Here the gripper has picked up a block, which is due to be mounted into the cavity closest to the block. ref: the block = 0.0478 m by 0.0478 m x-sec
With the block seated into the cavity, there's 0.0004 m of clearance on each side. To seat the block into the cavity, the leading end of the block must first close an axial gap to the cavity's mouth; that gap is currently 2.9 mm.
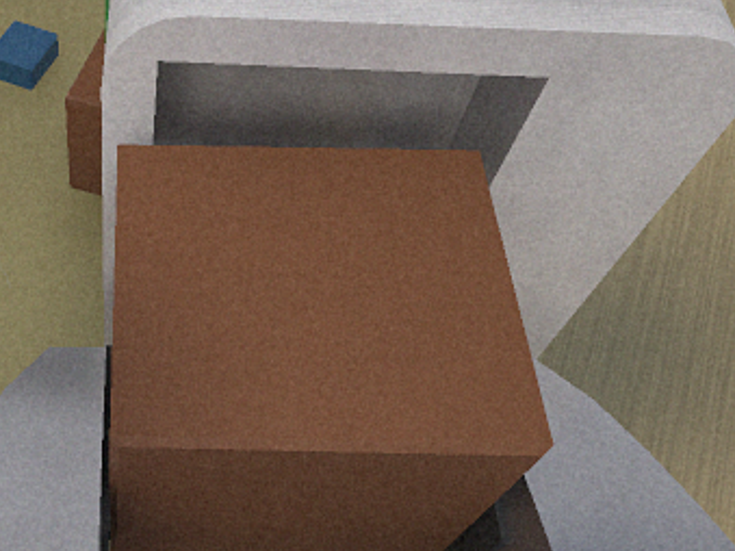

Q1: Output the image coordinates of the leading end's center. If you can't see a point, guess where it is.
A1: [268, 255]

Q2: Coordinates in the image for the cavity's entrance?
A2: [311, 203]

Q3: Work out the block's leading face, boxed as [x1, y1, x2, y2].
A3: [121, 144, 468, 337]

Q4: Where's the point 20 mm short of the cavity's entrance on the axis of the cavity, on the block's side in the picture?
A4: [319, 313]

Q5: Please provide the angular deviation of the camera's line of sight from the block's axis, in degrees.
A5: 52

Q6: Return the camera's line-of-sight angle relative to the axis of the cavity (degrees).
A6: 48

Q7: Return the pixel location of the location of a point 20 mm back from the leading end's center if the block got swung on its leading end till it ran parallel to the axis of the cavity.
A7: [272, 362]

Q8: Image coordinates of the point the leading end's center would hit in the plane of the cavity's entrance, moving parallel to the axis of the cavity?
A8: [267, 241]

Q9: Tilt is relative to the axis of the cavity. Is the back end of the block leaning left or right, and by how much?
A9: Right, 2°

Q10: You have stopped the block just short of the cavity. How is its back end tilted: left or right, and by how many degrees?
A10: Right, 2°

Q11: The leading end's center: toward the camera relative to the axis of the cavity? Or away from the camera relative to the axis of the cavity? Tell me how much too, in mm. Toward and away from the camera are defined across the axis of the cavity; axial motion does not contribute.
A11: 8 mm away

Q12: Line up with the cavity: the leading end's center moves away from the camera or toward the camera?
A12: Toward

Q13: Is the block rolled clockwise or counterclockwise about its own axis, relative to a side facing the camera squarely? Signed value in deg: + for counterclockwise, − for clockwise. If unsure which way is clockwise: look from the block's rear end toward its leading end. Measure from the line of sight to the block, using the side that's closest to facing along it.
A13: -12

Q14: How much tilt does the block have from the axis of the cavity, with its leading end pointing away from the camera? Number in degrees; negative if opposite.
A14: -1
